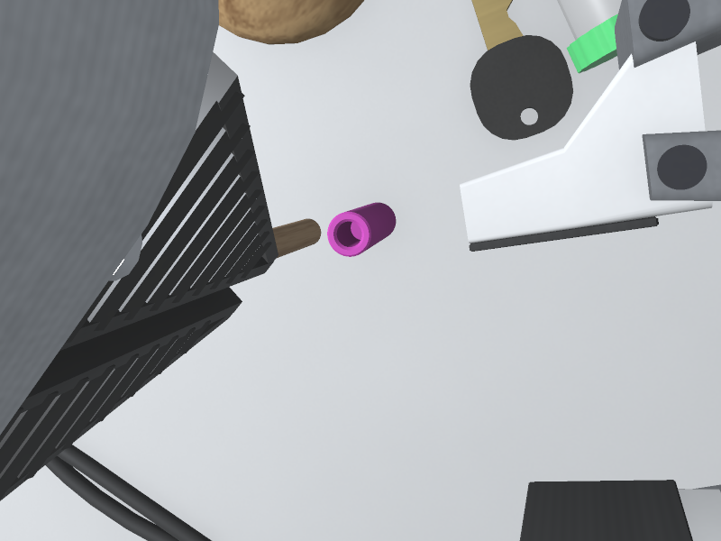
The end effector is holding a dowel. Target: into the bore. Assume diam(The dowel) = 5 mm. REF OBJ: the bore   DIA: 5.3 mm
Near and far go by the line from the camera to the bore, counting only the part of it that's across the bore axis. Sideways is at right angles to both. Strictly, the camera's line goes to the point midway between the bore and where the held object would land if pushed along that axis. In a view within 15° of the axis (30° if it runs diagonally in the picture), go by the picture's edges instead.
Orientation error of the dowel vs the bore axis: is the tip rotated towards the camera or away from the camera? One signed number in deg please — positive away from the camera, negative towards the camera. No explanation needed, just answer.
-7
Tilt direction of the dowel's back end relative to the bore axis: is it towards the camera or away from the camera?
Away
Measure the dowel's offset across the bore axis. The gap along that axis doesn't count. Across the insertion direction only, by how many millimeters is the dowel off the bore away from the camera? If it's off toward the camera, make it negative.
+3.6 mm
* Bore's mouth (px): (348, 234)
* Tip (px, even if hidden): (309, 231)
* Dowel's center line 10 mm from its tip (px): (286, 239)
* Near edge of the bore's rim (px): (360, 229)
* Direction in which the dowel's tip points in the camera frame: [0.33, -0.20, 0.92]
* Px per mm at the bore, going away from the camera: 4.7
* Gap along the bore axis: 11.7 mm
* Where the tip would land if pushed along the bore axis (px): (326, 225)
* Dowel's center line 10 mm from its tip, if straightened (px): (292, 237)
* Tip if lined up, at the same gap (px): (333, 241)
